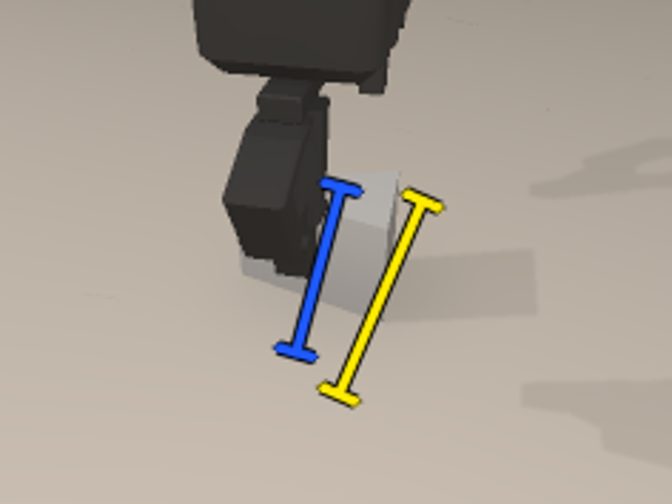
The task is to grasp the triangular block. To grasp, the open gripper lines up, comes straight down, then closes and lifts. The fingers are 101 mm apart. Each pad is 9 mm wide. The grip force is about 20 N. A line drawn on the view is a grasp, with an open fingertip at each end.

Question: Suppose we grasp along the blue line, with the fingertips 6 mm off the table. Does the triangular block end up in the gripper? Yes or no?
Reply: Yes
